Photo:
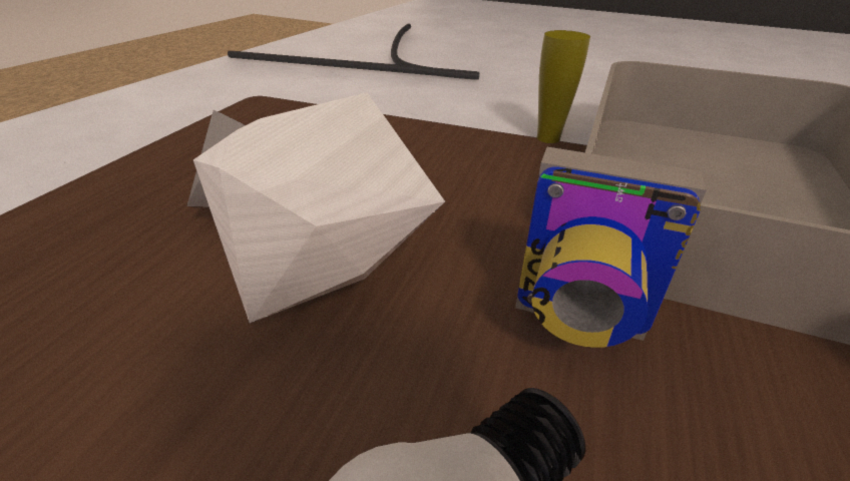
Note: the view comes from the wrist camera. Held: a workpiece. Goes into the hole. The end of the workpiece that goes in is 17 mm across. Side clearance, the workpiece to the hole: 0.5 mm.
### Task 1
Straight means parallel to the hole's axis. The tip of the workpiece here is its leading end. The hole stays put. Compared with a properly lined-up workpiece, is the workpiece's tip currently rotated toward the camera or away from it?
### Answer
The tip is rotated 4° away from the camera.
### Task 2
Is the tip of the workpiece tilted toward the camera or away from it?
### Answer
away
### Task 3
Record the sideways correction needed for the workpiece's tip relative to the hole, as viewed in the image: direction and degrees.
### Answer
Left, 30°
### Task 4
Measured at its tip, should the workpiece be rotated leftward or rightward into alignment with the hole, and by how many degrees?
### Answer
Leftward, 30°
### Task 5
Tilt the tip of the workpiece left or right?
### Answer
Left
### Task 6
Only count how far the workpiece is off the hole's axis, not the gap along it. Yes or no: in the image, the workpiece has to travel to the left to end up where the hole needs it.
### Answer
No
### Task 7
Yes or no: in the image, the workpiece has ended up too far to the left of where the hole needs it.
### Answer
Yes
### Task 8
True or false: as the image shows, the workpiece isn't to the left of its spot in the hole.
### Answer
False
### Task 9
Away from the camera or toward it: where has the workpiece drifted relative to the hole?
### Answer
Toward it
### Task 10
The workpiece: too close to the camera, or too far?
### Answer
Too close
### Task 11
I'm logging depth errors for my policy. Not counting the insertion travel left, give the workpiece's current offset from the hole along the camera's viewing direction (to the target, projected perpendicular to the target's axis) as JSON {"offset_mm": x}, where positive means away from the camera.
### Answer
{"offset_mm": -2.7}
